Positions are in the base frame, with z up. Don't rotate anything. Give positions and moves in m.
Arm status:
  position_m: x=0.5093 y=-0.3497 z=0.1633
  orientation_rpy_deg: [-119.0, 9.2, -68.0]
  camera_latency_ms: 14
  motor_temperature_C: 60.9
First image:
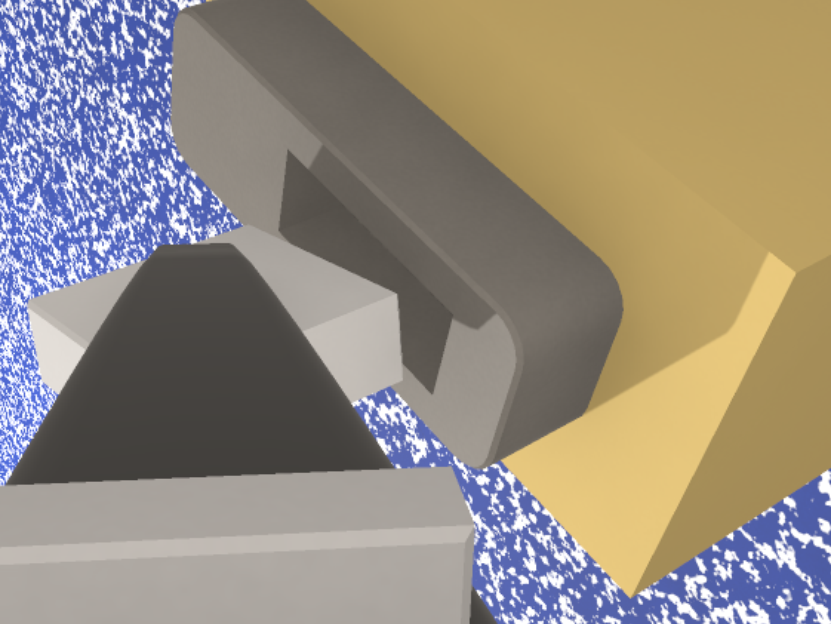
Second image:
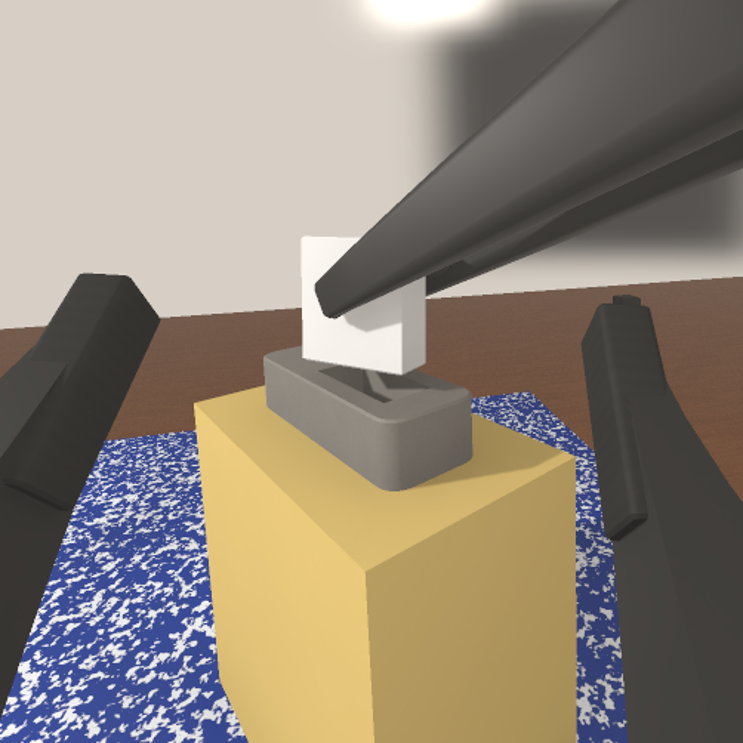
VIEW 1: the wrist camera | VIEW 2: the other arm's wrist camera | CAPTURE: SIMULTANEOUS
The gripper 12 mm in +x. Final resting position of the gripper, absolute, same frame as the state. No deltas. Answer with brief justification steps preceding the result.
Now at x=0.5093 y=-0.3497 z=0.1633
Move by x=0.0120 y=0.0000 z=0.0000
x: 0.5093 + 0.0120 = 0.5213
y: -0.3497 + 0.0000 = -0.3497
z: 0.1633 + 0.0000 = 0.1633
Final answer: x=0.5213 y=-0.3497 z=0.1633
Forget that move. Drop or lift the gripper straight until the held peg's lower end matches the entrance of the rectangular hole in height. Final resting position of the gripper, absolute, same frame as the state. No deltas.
x=0.5093 y=-0.3497 z=0.1574
